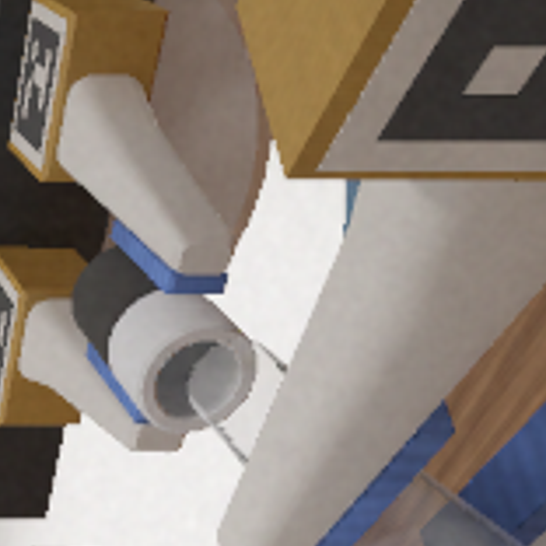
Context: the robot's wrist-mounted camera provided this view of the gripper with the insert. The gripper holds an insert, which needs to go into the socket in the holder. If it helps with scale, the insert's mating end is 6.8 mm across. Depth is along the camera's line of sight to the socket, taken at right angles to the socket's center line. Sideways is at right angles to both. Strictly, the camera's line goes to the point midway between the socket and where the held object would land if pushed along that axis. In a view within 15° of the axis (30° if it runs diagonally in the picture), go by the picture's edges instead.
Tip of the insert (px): (230, 378)
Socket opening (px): (198, 381)
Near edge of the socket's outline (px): (174, 354)
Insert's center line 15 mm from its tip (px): (305, 453)
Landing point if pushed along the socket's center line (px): (190, 335)
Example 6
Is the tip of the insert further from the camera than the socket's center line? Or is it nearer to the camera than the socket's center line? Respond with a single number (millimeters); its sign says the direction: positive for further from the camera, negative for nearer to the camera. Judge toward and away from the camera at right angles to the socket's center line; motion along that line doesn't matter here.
-4.0
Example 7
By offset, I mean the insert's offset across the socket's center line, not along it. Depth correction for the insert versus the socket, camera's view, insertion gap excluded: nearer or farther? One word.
farther
